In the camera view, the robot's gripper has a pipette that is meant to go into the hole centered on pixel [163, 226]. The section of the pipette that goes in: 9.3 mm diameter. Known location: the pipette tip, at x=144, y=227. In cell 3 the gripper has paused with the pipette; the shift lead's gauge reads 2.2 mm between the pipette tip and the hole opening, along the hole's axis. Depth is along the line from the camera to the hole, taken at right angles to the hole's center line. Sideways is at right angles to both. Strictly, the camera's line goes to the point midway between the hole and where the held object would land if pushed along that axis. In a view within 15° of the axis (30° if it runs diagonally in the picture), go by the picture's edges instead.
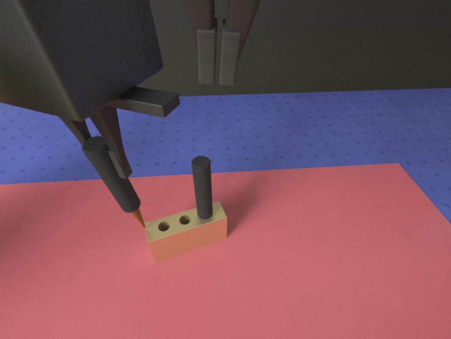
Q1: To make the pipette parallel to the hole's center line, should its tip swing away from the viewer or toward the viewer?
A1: toward

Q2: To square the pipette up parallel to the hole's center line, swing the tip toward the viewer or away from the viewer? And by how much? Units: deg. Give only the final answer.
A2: toward, 5 degrees

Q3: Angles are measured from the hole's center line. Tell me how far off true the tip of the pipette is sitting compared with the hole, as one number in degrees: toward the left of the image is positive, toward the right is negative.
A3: -5°

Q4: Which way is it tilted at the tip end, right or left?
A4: right

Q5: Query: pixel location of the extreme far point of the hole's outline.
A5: x=162, y=221

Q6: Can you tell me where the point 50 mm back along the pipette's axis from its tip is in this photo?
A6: x=126, y=197

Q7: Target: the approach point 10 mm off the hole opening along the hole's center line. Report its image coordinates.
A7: x=162, y=220

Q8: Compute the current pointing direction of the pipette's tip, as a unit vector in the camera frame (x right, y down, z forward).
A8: [0.03, 0.64, 0.77]

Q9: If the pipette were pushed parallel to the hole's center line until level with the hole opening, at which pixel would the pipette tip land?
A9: x=145, y=228
